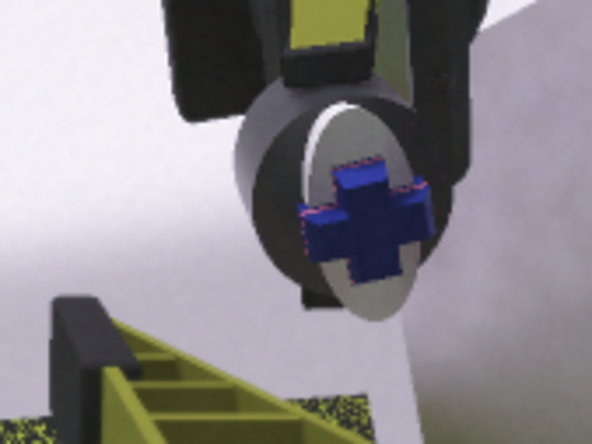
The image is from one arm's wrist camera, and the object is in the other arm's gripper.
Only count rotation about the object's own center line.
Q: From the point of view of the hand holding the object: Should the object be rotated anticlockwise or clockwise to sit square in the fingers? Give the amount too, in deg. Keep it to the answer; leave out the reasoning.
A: 4.9 deg anticlockwise
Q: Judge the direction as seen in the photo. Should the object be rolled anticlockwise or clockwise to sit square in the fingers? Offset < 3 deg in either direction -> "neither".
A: clockwise
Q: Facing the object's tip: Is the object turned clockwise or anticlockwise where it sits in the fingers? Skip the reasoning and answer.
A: anticlockwise
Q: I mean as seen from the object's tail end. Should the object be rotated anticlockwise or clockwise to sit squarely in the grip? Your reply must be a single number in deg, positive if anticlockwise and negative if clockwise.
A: 4.9
